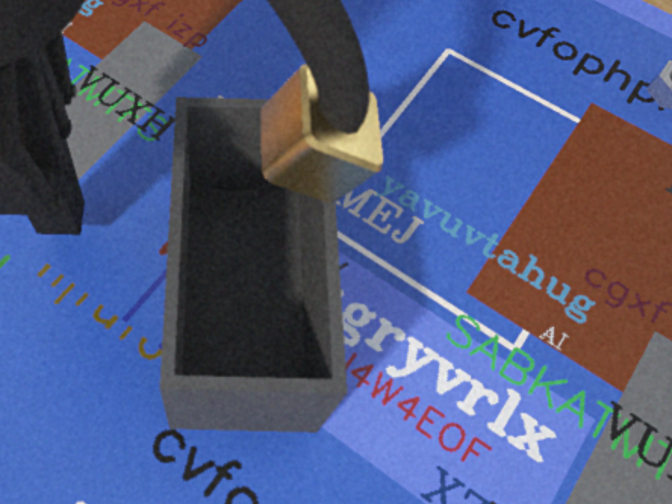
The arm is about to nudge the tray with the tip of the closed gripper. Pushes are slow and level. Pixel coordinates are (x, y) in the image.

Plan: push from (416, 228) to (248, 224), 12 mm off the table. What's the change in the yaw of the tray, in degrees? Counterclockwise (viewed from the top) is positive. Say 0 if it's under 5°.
22
